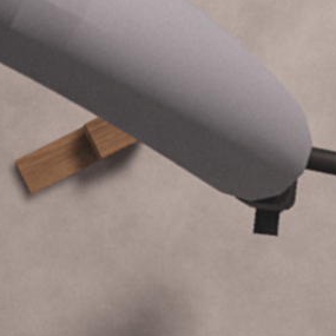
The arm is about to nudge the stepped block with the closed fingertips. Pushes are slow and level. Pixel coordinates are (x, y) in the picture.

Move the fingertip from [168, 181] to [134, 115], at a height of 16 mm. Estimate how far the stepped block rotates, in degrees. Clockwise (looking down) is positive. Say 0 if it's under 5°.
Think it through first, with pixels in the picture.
In the picture, it goes mostly up.
The center of mass is at [101, 138].
The push's line passes right of the center of mass.
Pushing up, right of the center of mass, turns it counterclockwise.
Answer: -46
